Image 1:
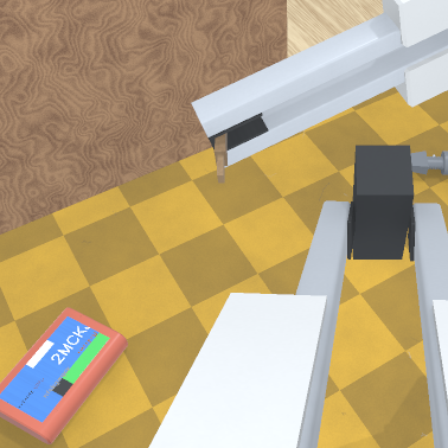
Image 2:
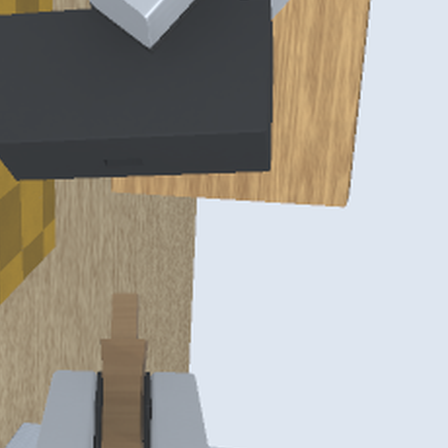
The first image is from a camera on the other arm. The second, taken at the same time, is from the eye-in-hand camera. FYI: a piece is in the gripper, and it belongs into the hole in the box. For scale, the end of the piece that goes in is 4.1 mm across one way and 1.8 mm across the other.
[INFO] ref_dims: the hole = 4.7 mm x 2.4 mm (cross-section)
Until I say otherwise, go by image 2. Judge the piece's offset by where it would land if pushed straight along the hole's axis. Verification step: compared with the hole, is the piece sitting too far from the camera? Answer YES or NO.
YES
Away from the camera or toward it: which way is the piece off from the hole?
away
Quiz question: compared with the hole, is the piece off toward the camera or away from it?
Away from it
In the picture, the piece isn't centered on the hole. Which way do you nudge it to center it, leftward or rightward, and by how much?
Leftward, 1.0 mm
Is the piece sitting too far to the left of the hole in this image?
No
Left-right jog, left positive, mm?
1.0 mm
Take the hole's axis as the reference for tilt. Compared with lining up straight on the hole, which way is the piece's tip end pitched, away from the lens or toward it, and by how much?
Toward the lens, 4°
